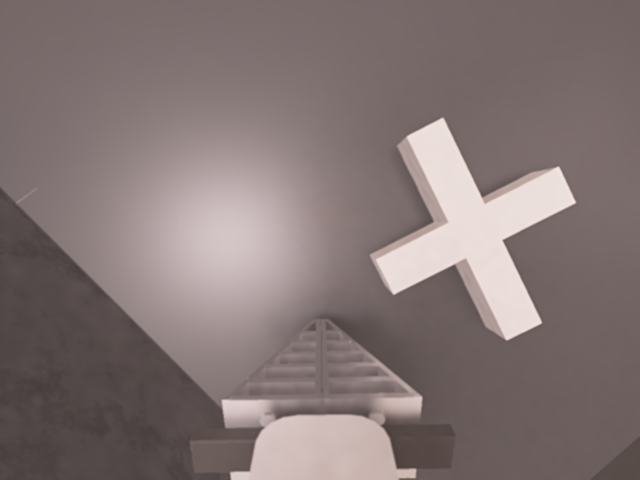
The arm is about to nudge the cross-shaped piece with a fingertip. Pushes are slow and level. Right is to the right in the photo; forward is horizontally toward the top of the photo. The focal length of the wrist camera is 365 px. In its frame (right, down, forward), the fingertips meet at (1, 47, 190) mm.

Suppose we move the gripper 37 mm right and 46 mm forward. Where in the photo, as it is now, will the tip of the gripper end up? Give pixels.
(393, 243)

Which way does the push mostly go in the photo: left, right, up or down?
up

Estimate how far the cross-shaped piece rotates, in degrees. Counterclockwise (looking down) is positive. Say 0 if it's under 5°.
-14
